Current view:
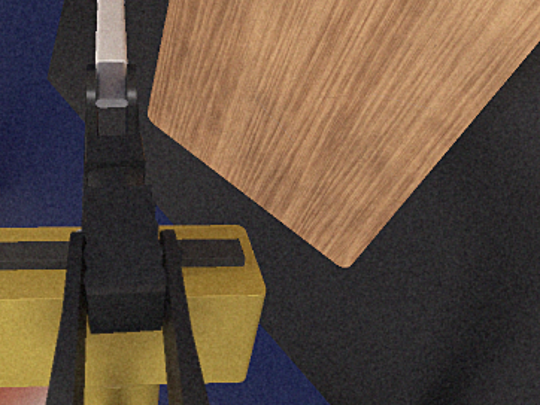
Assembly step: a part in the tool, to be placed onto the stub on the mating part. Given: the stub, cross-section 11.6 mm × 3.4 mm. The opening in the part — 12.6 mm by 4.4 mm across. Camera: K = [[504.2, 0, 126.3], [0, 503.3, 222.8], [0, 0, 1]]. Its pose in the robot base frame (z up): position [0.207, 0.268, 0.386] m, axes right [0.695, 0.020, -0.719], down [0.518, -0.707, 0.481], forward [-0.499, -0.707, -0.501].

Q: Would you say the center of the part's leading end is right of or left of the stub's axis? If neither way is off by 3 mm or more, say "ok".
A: ok
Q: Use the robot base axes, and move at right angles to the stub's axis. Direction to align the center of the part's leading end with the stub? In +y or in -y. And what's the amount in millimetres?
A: +y, 3 mm
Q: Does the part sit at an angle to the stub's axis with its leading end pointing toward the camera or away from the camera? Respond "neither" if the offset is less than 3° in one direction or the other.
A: neither
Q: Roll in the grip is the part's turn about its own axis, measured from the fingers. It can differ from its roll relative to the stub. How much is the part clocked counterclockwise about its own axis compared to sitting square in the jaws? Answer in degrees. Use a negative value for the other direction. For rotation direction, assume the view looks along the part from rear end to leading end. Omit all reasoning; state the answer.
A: 0
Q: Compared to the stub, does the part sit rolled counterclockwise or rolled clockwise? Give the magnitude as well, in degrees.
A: 0°
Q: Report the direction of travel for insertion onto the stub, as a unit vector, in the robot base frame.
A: [-0.74, 0.00, -0.68]
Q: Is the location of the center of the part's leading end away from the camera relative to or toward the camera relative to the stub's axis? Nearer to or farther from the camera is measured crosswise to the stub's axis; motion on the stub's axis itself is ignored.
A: away
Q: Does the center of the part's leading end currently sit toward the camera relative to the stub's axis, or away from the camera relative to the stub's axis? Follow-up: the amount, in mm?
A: away, 3 mm
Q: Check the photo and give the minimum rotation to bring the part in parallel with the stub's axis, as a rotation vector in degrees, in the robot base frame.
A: [0, -2, 0]
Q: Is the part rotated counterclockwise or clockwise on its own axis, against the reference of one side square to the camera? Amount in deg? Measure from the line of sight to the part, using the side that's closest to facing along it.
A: clockwise, 3°
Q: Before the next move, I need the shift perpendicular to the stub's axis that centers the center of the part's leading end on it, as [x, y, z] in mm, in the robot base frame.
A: [-0.3, 3.3, 0.4]
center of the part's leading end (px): (113, 147)
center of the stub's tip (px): (111, 103)
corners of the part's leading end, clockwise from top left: (84, 135), (141, 133), (141, 159), (86, 161)
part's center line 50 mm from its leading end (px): (122, 261)
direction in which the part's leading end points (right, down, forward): [-0.06, -0.71, 0.70]
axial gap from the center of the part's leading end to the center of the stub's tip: 22 mm
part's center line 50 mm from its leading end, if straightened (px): (115, 260)
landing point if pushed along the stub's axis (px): (113, 111)
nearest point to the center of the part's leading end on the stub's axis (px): (112, 139)
